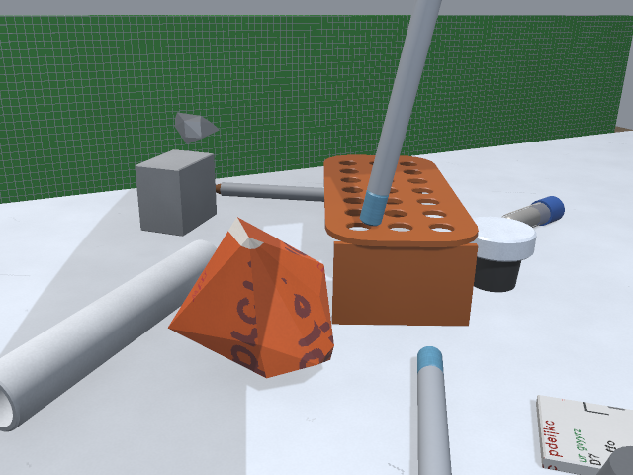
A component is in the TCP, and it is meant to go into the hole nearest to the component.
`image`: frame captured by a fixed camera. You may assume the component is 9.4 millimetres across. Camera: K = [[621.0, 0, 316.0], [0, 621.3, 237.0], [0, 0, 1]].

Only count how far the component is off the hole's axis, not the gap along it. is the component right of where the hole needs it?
yes
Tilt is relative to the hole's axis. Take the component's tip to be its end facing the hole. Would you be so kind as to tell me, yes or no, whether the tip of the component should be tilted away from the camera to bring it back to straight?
No
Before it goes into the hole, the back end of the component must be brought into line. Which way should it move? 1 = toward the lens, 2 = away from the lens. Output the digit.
2
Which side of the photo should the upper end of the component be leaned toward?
The left.
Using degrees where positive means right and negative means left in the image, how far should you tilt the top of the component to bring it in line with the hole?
-11°
